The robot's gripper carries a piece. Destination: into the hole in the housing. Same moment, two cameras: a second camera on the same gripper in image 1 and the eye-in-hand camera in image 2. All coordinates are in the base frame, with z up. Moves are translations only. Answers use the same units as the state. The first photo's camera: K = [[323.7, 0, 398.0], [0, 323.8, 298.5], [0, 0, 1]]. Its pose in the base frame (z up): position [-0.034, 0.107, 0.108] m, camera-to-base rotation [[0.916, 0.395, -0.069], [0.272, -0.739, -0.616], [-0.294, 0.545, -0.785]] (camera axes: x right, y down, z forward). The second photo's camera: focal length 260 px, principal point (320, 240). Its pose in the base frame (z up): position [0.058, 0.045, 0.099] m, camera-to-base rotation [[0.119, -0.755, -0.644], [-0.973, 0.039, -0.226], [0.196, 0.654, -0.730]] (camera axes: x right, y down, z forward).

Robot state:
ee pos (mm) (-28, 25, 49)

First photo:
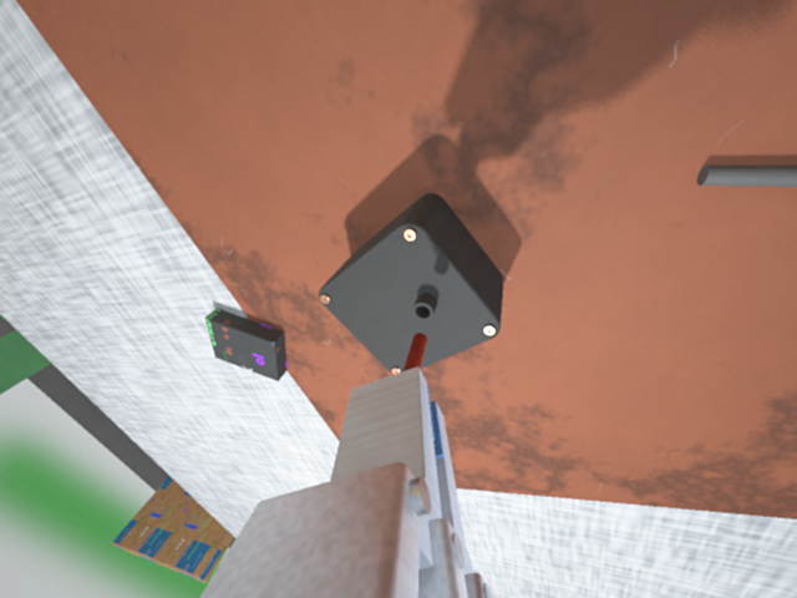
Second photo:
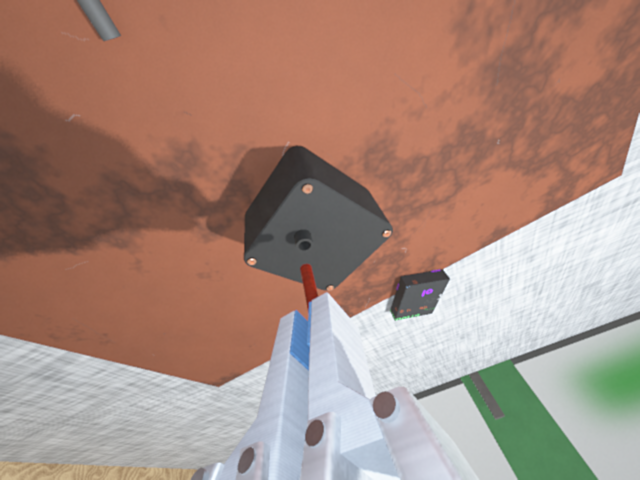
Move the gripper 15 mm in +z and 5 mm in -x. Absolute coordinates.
(-33, 25, 64)
